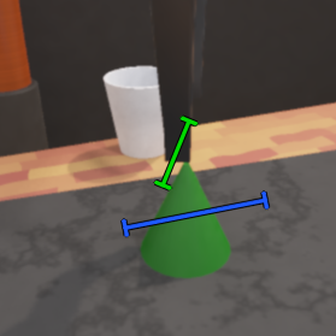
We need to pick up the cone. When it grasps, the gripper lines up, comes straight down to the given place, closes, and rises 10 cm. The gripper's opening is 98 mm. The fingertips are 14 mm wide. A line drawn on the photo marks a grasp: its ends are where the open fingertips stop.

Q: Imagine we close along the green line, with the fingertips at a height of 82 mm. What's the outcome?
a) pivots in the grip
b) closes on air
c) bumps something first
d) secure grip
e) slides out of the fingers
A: b
